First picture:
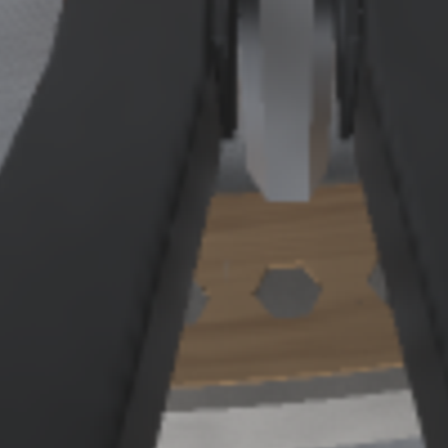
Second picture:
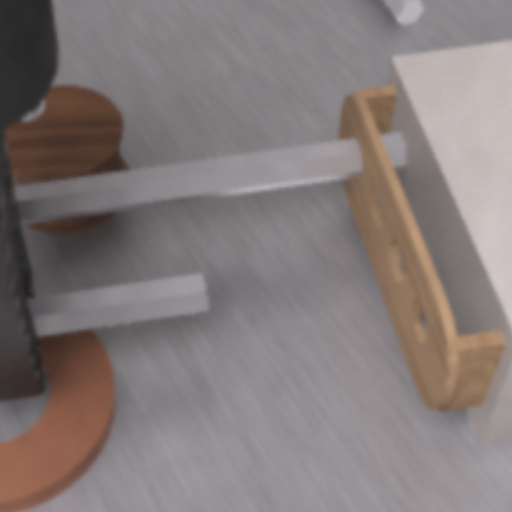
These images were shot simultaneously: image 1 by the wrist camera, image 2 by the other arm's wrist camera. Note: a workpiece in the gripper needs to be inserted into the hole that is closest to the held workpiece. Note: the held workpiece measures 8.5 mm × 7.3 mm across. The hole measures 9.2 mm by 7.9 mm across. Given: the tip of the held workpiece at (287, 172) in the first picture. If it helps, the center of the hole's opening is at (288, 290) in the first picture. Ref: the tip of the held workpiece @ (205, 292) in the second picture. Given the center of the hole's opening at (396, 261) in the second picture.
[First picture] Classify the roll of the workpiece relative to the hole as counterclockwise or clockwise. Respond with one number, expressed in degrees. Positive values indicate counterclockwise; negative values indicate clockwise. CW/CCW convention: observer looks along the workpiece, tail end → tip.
-6
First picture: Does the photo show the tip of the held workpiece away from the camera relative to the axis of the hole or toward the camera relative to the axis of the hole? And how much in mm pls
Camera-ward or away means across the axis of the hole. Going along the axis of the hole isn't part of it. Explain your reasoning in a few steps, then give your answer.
The first picture: tip at (287, 172), hole at (288, 290)
The second picture: tip at (205, 292), hole at (396, 261)
Let g be the gap along the axis, d the offset away from the first picture's camera, and s the offset to the right in the first picture
s ≈ 0.0 mm
In the first picture it looks 13.2 mm out along the axis: 0.33 g + 0.94 d = 13.2
In the second picture it looks 36.8 mm out along the axis: 0.96 g + 0.24 d + 0.15 s = 36.8
Solving: g = 38.2 mm, d = 0.6 mm
Answer: 0.6 mm away
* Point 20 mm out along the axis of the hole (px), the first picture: (288, 237)
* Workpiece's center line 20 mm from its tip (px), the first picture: (286, 86)
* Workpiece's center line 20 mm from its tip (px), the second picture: (104, 307)
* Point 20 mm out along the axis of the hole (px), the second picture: (297, 276)
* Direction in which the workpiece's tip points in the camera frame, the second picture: [0.99, -0.15, 0.06]
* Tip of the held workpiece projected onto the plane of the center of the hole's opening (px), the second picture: (395, 263)
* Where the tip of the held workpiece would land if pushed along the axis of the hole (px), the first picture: (288, 286)
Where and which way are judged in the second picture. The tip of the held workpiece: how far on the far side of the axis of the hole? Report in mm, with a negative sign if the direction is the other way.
0.6
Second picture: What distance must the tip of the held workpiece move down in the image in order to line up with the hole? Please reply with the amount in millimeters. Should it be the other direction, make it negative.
-0.3
